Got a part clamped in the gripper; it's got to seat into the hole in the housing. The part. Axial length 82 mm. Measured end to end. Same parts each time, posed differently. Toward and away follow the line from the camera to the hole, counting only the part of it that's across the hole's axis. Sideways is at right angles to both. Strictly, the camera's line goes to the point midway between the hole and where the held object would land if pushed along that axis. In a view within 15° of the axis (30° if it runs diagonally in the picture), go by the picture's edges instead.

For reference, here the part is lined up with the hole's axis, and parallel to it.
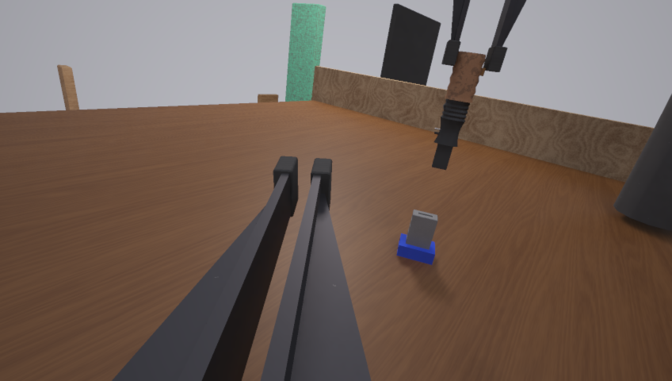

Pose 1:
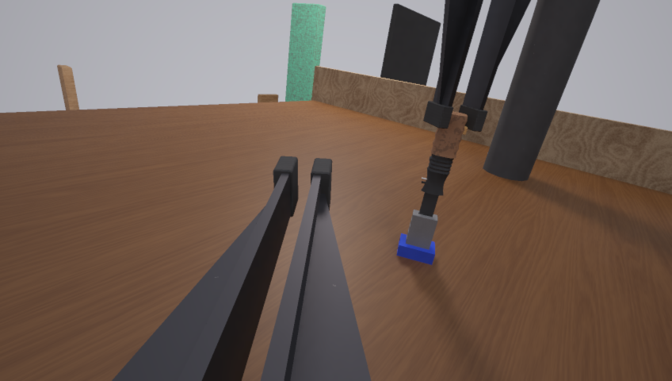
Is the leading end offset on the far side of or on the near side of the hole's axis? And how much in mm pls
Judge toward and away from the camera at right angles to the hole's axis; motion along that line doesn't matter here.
0.1 mm to the near side
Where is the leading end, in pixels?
[426, 213]
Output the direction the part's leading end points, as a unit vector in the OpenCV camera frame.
[-0.13, 0.91, 0.39]
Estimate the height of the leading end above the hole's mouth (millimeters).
1.0

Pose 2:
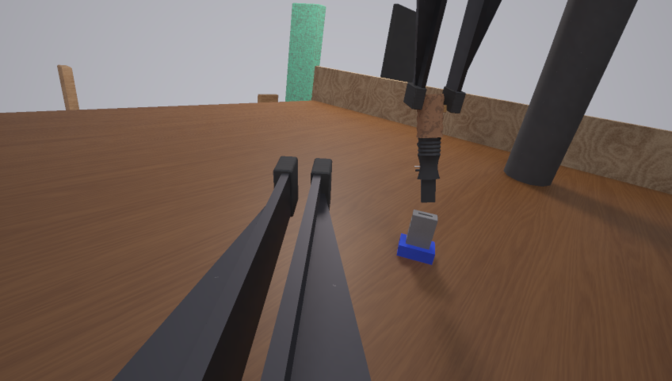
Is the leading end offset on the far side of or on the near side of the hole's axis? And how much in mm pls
3.8 mm to the near side
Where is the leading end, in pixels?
[427, 202]
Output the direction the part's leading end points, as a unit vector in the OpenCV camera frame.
[0.05, 0.97, 0.24]
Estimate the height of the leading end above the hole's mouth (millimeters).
12.9

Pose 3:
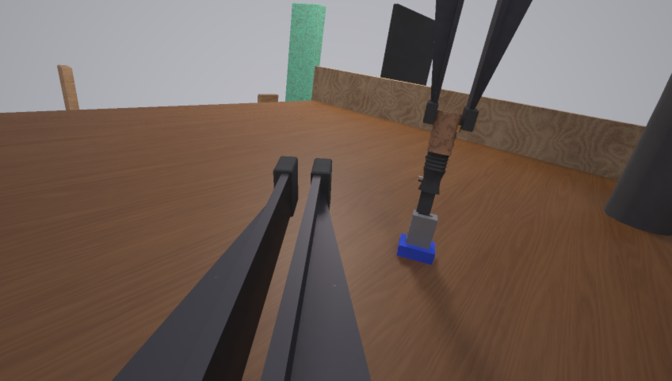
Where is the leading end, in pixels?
[422, 213]
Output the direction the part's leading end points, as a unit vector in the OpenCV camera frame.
[-0.16, 0.94, 0.29]
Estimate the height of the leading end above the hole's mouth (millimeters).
0.6

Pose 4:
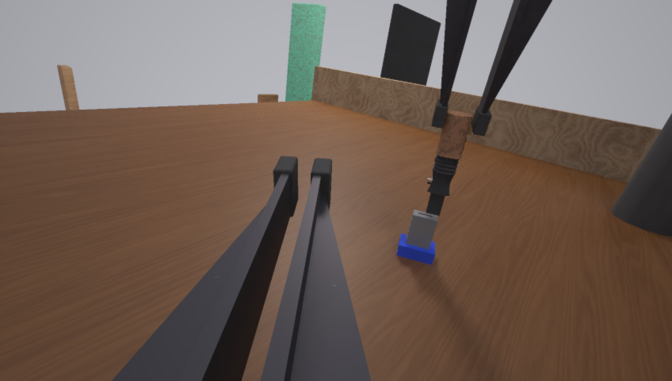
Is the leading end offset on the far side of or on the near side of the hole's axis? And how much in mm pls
2.3 mm to the far side
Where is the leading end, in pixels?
[432, 213]
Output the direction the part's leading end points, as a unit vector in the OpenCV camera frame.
[-0.10, 0.90, 0.42]
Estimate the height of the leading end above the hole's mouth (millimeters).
1.5
